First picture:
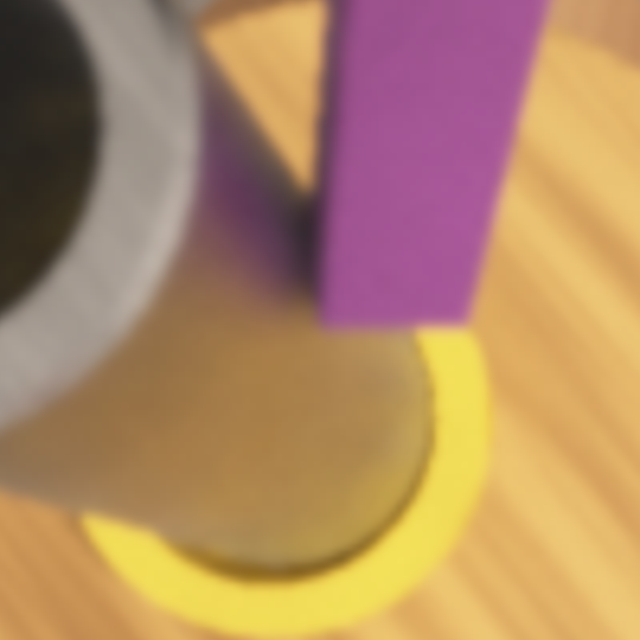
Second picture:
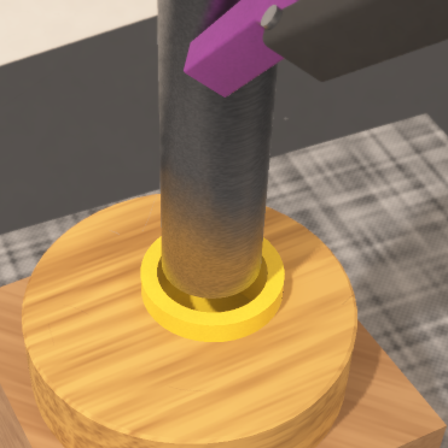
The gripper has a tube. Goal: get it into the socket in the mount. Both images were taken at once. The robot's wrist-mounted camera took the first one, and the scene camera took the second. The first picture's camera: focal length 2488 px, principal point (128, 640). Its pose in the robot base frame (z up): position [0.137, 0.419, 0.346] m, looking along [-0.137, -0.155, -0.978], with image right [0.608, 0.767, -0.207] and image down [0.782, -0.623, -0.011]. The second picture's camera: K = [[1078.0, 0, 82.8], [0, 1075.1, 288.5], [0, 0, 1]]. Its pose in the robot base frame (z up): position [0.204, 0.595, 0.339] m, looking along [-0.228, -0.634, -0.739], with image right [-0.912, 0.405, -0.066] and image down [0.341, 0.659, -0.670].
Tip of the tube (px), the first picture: (280, 415)
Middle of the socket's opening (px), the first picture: (270, 420)
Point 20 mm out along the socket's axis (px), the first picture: (236, 399)
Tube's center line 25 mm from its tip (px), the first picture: (238, 385)
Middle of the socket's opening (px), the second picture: (212, 271)
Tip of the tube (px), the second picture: (211, 261)
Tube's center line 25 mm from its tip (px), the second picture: (213, 198)
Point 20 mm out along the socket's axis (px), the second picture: (213, 222)
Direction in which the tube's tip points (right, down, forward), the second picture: [0.07, 0.67, 0.74]
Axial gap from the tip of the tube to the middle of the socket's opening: 6 mm
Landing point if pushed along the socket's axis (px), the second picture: (210, 275)
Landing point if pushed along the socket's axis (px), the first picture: (289, 421)
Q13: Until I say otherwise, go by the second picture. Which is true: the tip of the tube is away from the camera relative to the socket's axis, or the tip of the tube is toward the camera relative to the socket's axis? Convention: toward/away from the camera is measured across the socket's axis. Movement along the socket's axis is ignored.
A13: Toward
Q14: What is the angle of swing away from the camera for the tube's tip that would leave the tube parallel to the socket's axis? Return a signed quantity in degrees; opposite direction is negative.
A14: 0
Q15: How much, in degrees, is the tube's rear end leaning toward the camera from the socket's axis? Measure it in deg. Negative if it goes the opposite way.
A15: 0
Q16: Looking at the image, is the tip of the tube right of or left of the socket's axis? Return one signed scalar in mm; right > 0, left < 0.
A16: 0
